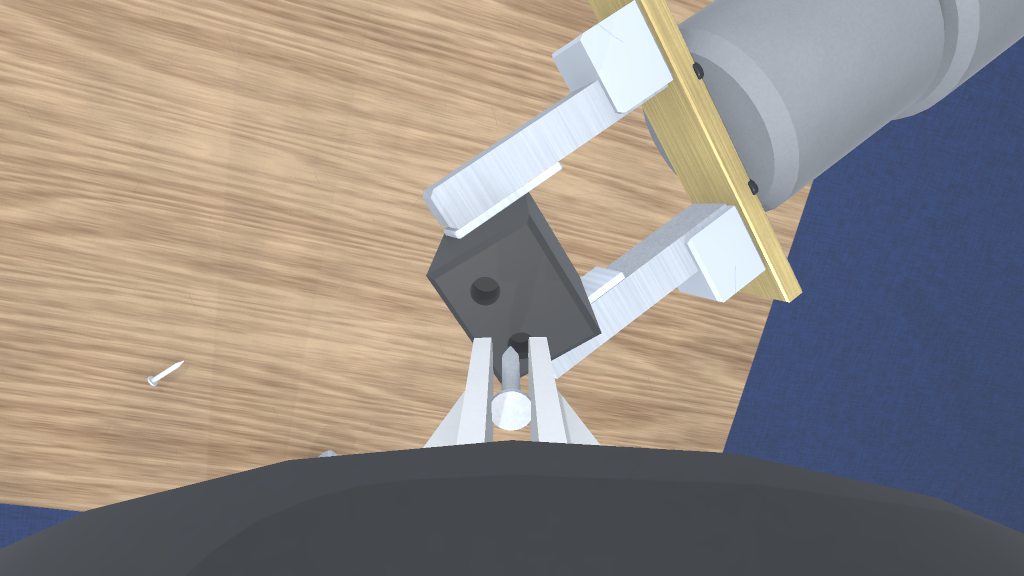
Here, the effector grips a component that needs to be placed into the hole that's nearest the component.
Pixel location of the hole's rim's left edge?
(506, 346)

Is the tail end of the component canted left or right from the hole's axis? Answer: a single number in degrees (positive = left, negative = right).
0

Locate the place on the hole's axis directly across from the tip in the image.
(521, 346)

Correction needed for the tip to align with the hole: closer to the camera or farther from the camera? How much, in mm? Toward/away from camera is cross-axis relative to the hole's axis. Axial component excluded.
0.0 mm

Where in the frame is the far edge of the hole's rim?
(521, 359)

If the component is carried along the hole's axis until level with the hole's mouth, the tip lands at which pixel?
(510, 346)

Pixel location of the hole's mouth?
(521, 345)

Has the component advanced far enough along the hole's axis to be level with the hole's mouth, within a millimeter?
Yes

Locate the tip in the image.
(510, 347)

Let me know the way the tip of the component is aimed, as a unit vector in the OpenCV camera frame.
[-0.01, -0.33, 0.95]

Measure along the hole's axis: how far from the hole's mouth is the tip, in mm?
0.4 mm

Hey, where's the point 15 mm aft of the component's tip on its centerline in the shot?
(510, 380)
